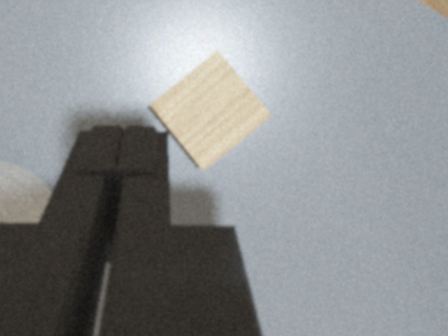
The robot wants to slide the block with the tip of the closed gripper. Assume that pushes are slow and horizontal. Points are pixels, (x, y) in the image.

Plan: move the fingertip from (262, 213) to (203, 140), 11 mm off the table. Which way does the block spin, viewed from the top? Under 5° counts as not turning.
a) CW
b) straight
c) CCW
a
